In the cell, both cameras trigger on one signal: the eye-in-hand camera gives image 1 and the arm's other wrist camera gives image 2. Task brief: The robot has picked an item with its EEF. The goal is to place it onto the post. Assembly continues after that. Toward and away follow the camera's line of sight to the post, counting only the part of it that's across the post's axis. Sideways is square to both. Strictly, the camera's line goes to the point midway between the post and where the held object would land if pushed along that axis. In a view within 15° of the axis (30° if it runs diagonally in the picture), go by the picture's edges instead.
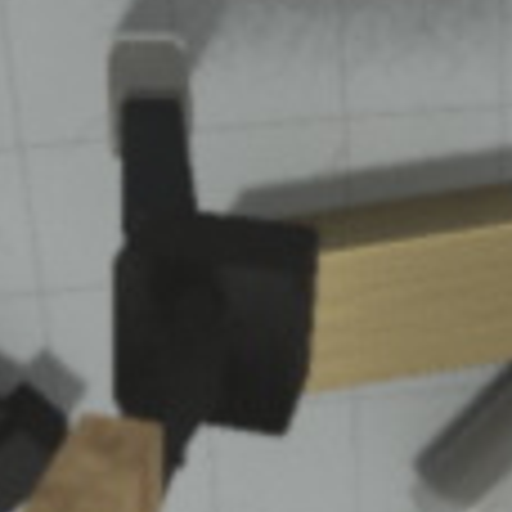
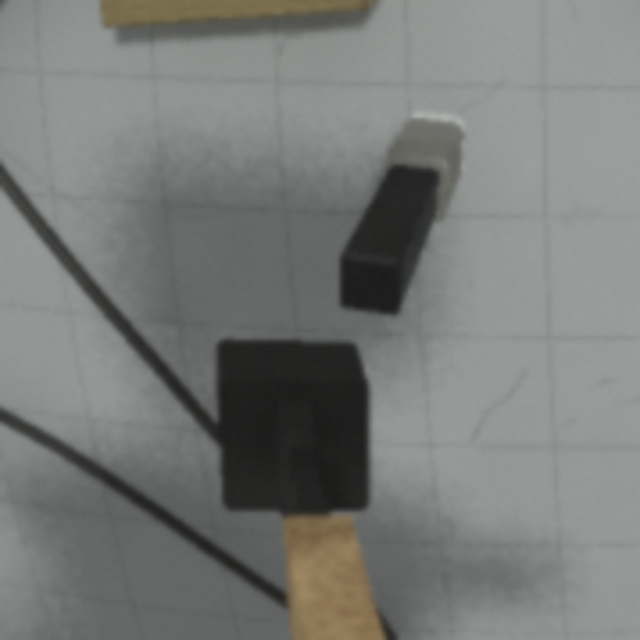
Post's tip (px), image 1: (161, 248)
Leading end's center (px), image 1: (229, 292)
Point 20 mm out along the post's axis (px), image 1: (168, 320)
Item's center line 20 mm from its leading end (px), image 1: (182, 385)
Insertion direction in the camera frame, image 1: [0.00, -0.53, 0.85]
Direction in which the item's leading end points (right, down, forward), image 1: [0.30, -0.53, 0.79]
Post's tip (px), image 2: (369, 286)
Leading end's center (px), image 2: (287, 403)
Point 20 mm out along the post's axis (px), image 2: (343, 343)
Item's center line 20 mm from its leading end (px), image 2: (301, 482)
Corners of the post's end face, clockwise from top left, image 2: (344, 258), (395, 265), (393, 313), (343, 306)
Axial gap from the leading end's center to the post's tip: 27 mm
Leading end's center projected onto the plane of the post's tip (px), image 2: (328, 320)
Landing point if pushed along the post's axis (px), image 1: (213, 199)
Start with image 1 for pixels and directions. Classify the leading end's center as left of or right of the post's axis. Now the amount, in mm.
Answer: Right, 7 mm
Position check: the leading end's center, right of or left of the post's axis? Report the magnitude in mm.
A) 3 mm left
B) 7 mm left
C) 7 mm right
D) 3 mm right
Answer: C
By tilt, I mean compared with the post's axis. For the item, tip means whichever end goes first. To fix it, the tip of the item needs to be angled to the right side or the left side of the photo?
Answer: It needs to be angled to the left side.
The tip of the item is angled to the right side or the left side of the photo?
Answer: It is angled to the right side.
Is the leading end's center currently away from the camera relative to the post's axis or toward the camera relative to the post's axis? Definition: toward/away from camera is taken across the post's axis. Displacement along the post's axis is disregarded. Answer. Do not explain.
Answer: Toward
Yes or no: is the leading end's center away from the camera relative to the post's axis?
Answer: No
